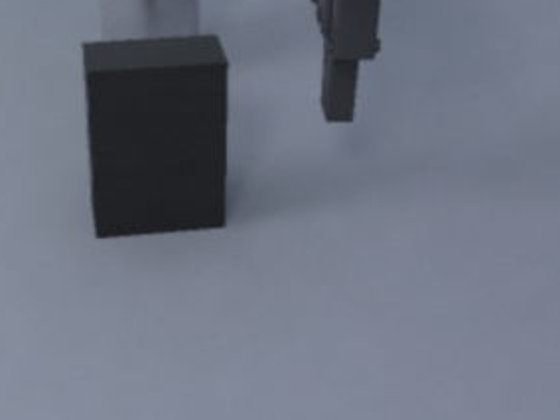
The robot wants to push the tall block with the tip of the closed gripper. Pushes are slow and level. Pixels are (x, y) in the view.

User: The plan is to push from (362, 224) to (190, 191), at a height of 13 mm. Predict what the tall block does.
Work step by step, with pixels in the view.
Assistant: In the view, it goes mostly left.
The center of mass is at (155, 137). Projected to the push's height, it's at (156, 186).
The push's line passes through the center of mass.
Pushing left, through the center of mass, slides it with almost no turn.
Answer: It slides along with almost no turn.
